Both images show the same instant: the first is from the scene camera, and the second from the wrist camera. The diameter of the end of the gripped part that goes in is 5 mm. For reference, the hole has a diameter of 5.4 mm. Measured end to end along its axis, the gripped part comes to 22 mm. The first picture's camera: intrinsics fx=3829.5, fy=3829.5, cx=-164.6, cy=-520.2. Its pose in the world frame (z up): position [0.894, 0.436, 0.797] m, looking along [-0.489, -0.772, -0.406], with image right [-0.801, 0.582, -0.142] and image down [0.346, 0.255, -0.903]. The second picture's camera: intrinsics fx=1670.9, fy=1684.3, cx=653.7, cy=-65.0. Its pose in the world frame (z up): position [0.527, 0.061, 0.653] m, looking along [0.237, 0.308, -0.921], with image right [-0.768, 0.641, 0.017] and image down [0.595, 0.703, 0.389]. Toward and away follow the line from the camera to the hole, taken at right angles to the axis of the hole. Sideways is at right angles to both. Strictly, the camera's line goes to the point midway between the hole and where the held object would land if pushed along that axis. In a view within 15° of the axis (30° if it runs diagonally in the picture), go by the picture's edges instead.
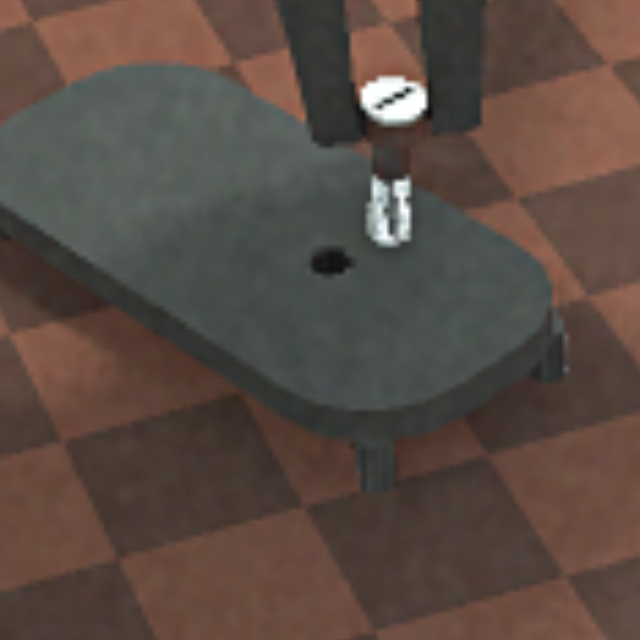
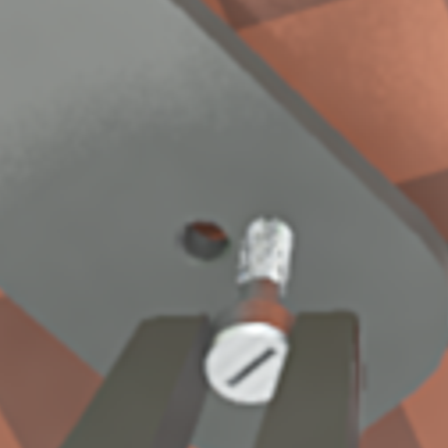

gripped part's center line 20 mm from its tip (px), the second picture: (252, 354)
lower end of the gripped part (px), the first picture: (387, 234)
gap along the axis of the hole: 1.9 mm
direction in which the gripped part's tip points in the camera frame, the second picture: [-0.13, -0.43, 0.89]
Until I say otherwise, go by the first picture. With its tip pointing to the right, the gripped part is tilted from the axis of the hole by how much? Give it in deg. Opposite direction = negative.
-7
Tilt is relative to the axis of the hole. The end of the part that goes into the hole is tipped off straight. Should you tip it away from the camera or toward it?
toward
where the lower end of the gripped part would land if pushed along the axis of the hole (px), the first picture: (389, 246)
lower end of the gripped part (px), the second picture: (267, 236)
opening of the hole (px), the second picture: (203, 243)
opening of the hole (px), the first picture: (330, 260)
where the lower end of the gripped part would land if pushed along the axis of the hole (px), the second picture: (270, 227)
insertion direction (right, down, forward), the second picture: [-0.02, -0.39, 0.92]
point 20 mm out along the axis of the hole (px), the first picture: (316, 133)
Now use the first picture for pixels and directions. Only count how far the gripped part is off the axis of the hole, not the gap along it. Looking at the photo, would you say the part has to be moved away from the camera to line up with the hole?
No
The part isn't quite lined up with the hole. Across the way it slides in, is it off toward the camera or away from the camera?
away
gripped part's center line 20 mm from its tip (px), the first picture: (393, 111)
